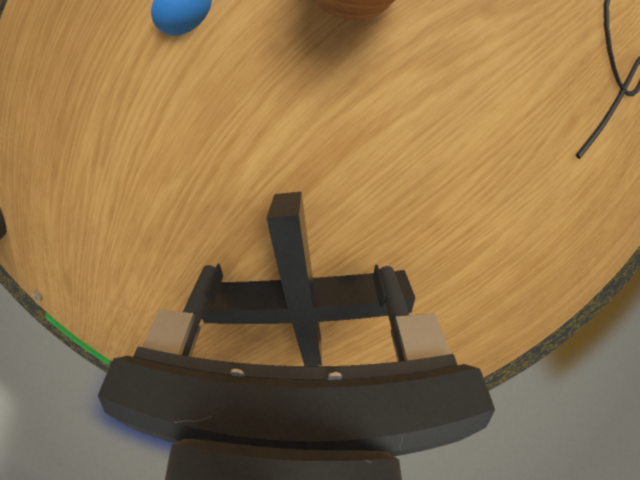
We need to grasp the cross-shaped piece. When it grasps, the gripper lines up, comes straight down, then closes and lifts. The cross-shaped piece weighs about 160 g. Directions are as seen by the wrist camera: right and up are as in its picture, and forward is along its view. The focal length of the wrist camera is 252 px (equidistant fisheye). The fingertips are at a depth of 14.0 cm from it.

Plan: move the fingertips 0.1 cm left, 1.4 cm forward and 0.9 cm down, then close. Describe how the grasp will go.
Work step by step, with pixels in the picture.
Open fingertips: (229, 281) and (367, 282)
Their height above the table: 3.5 cm
Way in: clear.
Between the pads: nothing. They close 0.4 cm short of it.
Answer: The fingers miss it, and close on air.

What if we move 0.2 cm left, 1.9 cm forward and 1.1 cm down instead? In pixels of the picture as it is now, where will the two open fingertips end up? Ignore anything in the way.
(230, 282) and (364, 283)

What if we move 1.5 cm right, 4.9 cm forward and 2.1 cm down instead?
(265, 290) and (378, 289)

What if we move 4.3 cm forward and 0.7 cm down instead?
(243, 272) and (361, 273)

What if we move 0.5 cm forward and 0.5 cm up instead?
(225, 260) and (371, 260)

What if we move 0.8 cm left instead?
(209, 268) and (359, 270)

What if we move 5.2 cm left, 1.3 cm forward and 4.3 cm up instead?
(164, 202) and (285, 198)

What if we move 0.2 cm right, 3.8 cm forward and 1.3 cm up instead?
(243, 245) and (365, 246)

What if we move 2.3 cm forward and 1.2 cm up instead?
(234, 248) and (366, 249)
